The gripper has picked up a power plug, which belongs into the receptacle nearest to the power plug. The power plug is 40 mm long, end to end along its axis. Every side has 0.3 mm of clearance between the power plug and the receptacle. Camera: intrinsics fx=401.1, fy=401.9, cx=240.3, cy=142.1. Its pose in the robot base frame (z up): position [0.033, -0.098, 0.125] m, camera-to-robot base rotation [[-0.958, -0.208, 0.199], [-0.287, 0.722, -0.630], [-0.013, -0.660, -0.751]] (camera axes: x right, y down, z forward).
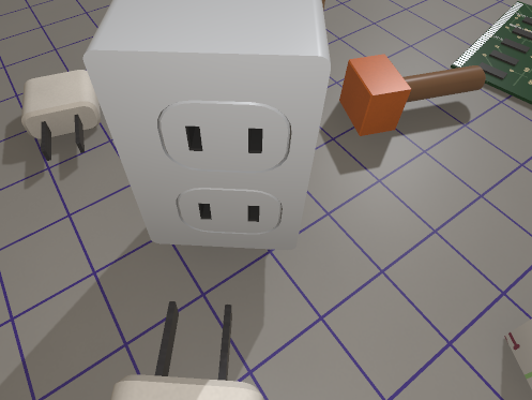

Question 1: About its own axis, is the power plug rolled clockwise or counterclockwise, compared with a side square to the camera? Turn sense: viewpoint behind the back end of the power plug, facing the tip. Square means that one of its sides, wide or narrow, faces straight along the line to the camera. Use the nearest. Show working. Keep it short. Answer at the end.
Across its tip, its midline runs from (171, 306) to (232, 309)
Square to the camera, that would run from (171, 304) to (231, 311)
So it's rolled about 8° counterclockwise
Answer: Counterclockwise
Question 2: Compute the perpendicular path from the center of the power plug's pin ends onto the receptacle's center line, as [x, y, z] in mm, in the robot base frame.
[-4.7, -1.1, 4.6]
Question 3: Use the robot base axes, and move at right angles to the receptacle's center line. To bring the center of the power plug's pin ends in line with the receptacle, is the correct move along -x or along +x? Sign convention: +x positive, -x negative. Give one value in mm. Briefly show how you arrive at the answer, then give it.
Move right ≈ 4.3 mm, along [-0.97, -0.23, -0.11]
Move farther from the camera ≈ -5.1 mm, along [0.10, 0.02, -0.99]
x: 4.3 × -0.97 + -5.1 × 0.1 = -4.7 mm
Answer: -4.7
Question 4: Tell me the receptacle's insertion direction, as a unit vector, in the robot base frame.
[0.23, -0.97, 0.00]
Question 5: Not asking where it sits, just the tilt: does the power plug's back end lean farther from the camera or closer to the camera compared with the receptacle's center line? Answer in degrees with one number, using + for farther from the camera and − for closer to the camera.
-5
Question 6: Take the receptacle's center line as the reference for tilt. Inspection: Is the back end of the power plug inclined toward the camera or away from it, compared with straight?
The back end is inclined 5° toward the camera.
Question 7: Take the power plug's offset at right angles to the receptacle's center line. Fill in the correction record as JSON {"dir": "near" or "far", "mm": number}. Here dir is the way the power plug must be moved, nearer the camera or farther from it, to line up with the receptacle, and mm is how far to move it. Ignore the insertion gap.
{"dir": "near", "mm": 5.1}
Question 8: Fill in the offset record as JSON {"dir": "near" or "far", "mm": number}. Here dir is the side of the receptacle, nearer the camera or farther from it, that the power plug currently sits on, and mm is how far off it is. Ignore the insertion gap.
{"dir": "far", "mm": 5.1}
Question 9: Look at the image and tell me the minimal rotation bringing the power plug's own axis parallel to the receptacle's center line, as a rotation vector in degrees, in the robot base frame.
[-5, -1, 0]
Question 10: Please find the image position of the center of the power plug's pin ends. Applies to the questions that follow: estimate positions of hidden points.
(201, 308)
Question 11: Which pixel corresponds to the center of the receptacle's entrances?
(229, 212)
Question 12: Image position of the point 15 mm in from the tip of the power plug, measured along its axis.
(191, 380)
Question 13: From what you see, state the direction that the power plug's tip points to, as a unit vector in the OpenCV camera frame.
[0.06, -0.69, 0.72]
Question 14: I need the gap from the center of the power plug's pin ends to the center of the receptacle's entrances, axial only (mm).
23.0 mm
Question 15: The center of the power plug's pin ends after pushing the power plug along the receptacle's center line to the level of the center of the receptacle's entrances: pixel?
(212, 221)
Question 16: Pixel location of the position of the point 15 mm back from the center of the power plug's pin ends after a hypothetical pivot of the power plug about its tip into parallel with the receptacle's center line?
(192, 382)
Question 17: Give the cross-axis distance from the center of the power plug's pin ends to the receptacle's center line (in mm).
6.6 mm
